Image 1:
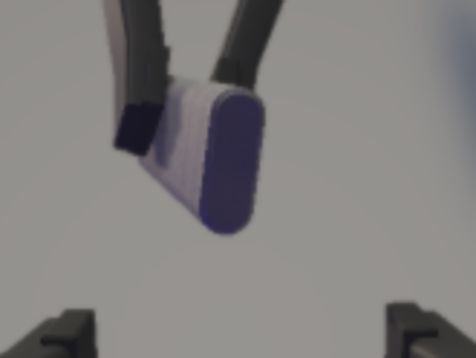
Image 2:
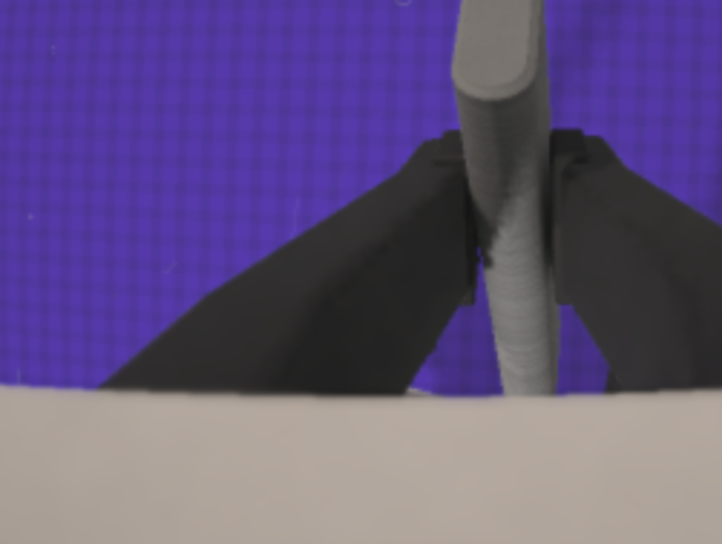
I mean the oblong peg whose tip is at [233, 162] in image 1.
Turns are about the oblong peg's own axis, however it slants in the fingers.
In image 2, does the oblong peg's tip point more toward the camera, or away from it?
away
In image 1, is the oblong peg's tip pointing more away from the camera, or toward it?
toward
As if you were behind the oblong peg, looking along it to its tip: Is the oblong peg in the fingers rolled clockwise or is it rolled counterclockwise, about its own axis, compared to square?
clockwise
